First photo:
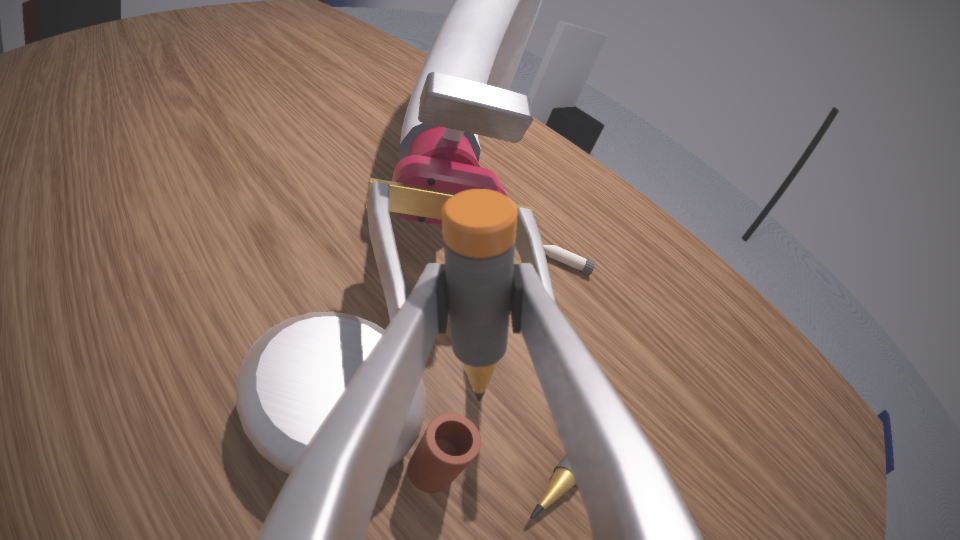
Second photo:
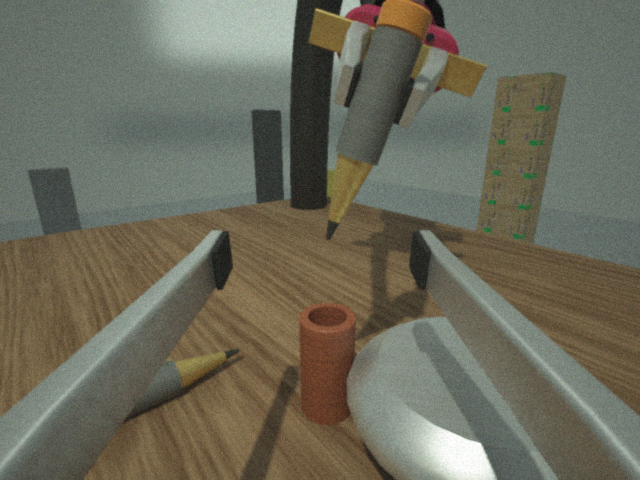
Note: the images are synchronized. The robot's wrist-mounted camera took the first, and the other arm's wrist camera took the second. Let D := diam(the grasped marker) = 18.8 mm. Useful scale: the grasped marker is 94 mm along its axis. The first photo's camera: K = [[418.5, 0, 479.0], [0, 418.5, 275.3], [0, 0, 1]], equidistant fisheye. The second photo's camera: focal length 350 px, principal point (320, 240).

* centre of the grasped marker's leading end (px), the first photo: (479, 398)
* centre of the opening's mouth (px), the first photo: (454, 438)
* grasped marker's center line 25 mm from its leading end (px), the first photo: (479, 365)
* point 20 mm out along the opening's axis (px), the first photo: (465, 421)
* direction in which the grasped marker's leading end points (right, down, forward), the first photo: [0.00, 0.72, 0.70]
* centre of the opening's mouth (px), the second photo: (327, 316)
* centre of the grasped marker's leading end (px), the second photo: (327, 239)
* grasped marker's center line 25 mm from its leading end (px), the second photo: (345, 187)
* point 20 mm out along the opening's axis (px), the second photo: (327, 278)
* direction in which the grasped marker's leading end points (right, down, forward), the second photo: [-0.31, 0.89, 0.34]
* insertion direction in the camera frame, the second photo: [0.00, 0.95, 0.31]
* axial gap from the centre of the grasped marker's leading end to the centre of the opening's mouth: 4.02 cm
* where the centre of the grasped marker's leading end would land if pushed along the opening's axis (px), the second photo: (327, 317)
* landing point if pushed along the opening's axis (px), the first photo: (454, 436)
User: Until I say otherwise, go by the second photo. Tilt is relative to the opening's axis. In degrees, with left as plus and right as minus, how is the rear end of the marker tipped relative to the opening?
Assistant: -17.9°
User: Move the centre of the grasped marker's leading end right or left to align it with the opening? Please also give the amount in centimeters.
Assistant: 0.01 cm right
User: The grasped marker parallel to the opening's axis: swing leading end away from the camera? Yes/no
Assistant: no
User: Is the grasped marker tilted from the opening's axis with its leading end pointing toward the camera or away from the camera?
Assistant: away
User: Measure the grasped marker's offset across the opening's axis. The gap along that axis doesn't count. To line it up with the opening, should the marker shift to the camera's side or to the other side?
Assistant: the other side
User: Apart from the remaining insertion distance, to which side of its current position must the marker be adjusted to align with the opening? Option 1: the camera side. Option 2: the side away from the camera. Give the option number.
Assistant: 2
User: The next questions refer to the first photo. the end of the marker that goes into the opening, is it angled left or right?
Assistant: right
